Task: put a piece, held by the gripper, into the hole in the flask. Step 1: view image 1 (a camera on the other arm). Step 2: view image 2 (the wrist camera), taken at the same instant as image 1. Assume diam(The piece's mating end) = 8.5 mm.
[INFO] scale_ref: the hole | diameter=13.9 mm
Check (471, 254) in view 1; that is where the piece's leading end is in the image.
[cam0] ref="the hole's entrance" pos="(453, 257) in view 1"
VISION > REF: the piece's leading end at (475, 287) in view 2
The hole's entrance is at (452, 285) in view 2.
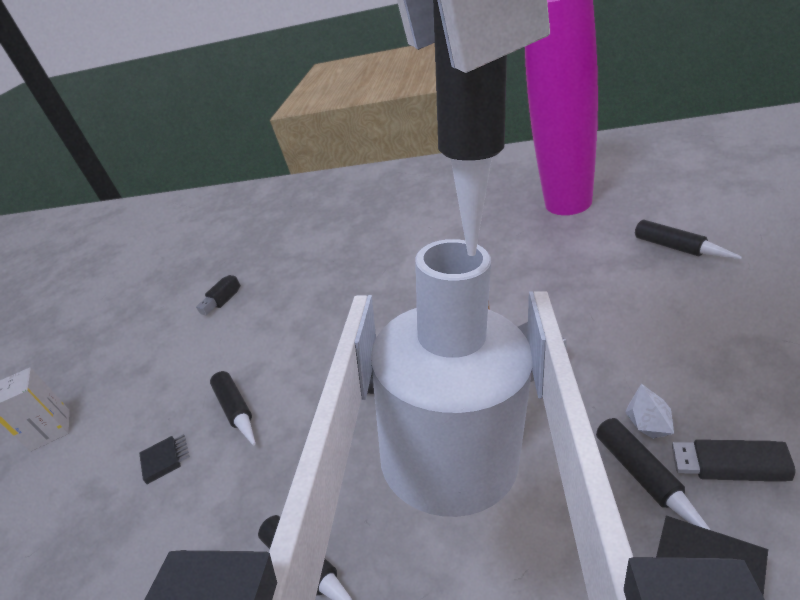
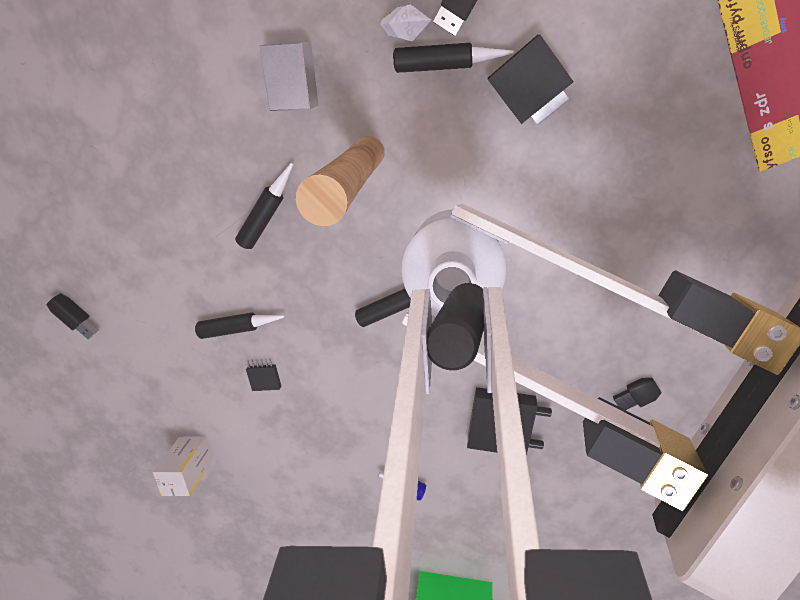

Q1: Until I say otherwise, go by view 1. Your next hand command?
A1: Swing the piece's rear end 2.3 deg to the right and 5.8 deg toward the viewer, pivoting on its tip. Move the piece 4.1 mm to the left and 7.0 mm away from the viewer. Then push it straight in.
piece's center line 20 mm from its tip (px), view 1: (471, 163)
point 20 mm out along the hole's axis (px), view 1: (454, 177)
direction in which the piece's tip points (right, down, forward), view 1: [0.06, 0.86, 0.50]
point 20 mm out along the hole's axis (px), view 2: (450, 299)
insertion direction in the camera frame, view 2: [0.09, -0.23, 0.97]
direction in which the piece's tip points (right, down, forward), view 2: [0.20, -0.22, 0.96]
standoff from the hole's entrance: 5.4 mm
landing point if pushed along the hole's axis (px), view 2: (475, 284)
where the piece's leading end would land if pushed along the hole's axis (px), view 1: (470, 274)
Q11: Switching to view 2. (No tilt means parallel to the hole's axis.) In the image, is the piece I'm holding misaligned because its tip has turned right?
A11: Yes
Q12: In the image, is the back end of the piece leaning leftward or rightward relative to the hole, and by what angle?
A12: Leftward, 6.2°
